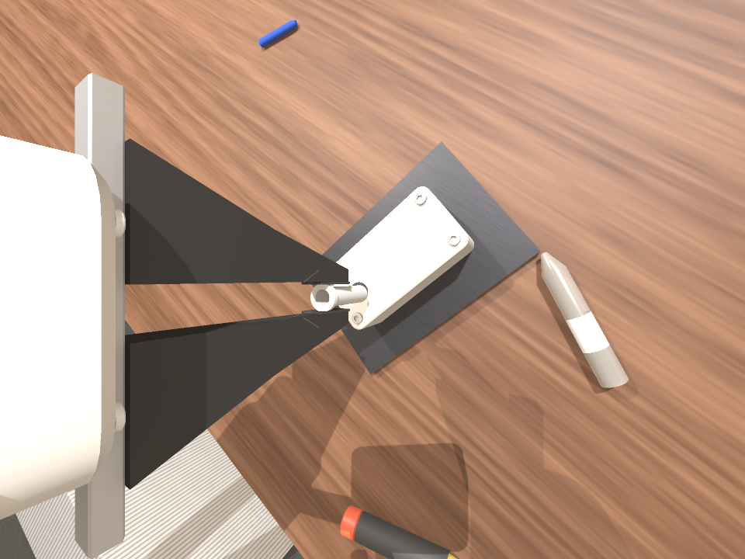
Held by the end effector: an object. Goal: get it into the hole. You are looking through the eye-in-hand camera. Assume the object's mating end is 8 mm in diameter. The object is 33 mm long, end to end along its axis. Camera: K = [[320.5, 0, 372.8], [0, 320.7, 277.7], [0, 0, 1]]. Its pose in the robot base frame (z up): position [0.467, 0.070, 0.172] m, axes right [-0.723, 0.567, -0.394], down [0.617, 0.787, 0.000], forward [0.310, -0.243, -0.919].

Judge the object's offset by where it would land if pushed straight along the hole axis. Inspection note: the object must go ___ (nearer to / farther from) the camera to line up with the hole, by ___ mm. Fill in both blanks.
Farther from, 4.3 mm

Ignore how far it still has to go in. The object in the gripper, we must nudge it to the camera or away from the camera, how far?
Away from the camera, 4.3 mm.

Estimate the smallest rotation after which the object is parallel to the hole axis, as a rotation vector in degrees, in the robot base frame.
[0, 0, 0]

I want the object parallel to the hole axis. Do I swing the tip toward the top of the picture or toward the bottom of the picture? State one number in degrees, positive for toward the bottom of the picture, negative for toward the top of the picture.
0

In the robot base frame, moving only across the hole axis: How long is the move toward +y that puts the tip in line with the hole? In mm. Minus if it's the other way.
-3.0

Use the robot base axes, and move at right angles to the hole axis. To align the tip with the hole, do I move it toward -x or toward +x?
+x

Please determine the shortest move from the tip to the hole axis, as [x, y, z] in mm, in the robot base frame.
[3.2, -3.0, 0.0]

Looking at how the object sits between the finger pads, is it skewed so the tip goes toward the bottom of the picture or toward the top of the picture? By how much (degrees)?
0°
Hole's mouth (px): (358, 292)
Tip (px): (359, 293)
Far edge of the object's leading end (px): (352, 294)
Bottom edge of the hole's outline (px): (359, 302)
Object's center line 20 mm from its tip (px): (338, 295)
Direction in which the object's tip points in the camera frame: [0.39, 0.00, 0.92]
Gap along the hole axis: 8.2 mm
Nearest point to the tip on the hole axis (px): (351, 292)
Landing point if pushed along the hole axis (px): (366, 293)
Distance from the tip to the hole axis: 4.4 mm
